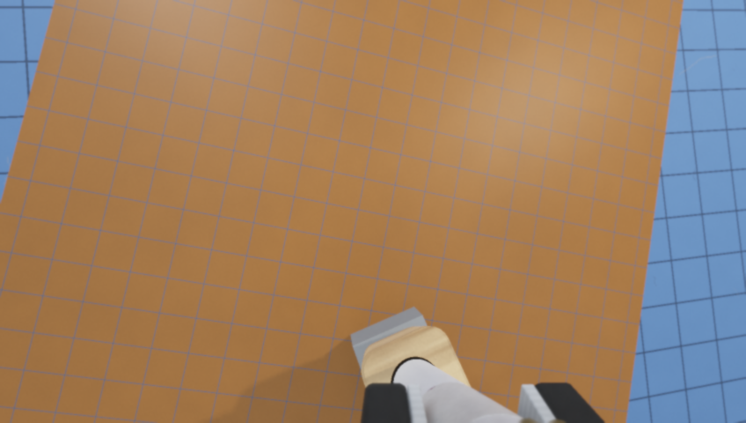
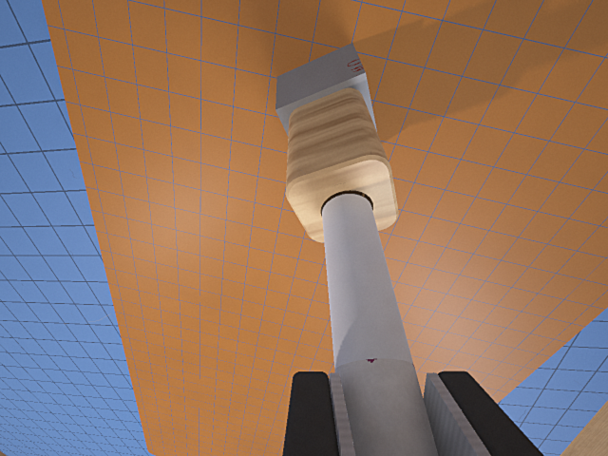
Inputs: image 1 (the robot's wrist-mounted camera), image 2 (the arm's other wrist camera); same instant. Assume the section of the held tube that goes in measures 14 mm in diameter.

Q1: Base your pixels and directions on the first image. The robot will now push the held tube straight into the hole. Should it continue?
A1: Yes. It's lined up and straight, so guide it straight in.
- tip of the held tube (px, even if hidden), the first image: (417, 385)
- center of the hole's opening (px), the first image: (416, 385)
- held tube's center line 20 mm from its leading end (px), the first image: (430, 401)
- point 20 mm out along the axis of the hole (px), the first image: (429, 400)
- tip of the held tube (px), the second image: (346, 210)
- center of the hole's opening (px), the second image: (346, 210)
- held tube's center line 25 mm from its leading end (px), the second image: (359, 289)
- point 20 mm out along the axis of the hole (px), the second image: (357, 270)
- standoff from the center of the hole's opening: 0.2 mm
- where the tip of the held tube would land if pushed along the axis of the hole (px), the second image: (346, 209)
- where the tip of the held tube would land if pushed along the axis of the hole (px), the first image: (417, 385)
